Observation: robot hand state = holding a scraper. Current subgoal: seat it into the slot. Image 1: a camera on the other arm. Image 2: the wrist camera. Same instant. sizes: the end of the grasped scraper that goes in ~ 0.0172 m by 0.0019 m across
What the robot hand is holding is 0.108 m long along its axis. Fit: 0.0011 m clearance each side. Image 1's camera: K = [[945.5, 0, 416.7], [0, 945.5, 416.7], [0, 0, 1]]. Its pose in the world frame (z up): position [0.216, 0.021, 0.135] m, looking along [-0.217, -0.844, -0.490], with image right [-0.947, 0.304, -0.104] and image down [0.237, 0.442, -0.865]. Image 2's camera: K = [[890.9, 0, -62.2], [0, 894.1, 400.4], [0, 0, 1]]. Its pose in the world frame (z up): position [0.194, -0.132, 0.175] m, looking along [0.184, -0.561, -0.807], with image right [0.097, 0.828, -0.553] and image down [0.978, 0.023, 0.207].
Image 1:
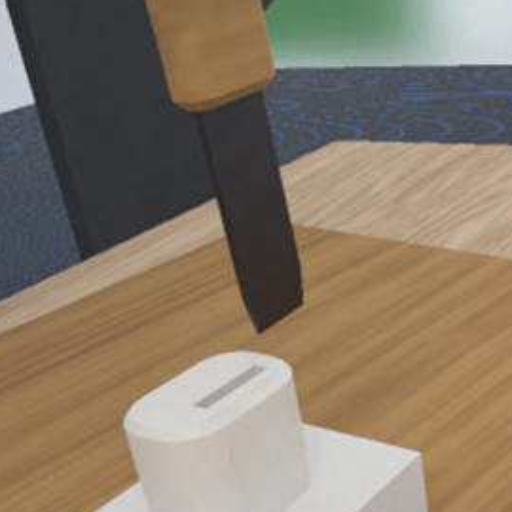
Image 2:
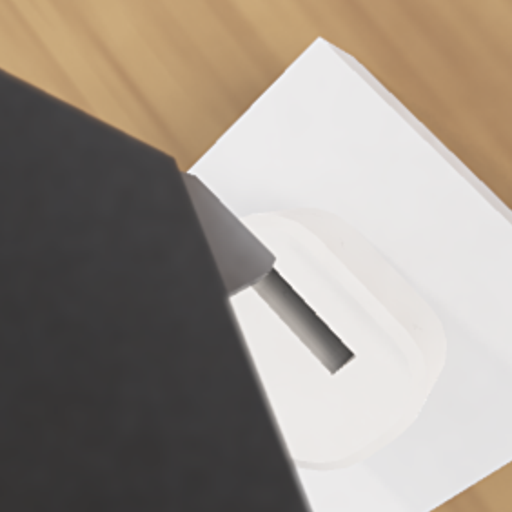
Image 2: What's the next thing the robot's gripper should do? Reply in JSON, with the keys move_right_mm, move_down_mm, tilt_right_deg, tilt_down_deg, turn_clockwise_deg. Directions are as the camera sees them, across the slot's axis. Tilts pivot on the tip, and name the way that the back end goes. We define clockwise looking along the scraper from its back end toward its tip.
{"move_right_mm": 6.4, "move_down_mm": 12.6, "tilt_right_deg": 0, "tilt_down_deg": -2, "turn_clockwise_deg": 1}
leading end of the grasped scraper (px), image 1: x=281, y=318
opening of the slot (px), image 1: x=231, y=386
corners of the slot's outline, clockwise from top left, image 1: x=191, y=405, x=254, y=364, x=268, y=367, x=206, y=409
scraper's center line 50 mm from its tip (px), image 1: x=222, y=71
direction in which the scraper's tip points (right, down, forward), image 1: [0.14, 0.85, 0.50]
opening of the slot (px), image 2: x=294, y=312
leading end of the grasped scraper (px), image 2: x=233, y=218
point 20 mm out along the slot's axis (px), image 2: x=255, y=333
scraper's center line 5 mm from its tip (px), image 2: x=221, y=222
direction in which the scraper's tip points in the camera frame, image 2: [0.55, -0.25, 0.80]
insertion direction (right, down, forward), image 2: [0.55, -0.21, 0.81]
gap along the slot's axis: 10.3 mm
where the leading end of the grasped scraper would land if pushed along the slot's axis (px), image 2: x=254, y=215
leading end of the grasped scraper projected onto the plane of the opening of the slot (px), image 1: x=289, y=362
